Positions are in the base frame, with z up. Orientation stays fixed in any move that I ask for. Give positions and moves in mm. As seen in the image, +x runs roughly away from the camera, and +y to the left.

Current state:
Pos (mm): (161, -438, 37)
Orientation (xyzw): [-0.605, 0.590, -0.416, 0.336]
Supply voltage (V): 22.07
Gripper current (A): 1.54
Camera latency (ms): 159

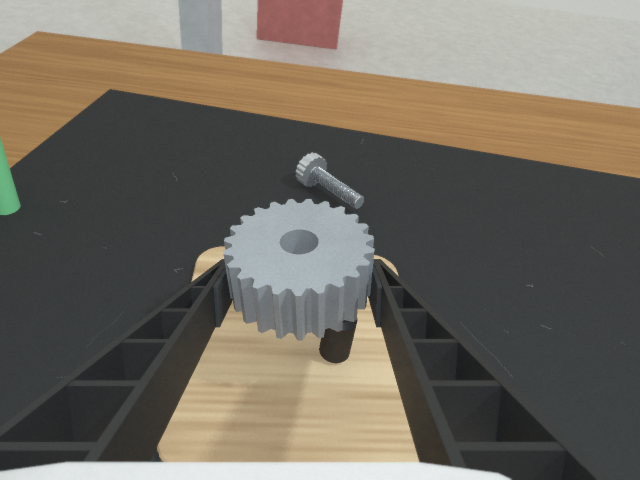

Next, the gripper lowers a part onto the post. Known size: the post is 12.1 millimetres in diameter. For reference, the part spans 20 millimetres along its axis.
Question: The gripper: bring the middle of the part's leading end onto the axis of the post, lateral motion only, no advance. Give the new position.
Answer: (160, -454, 37)
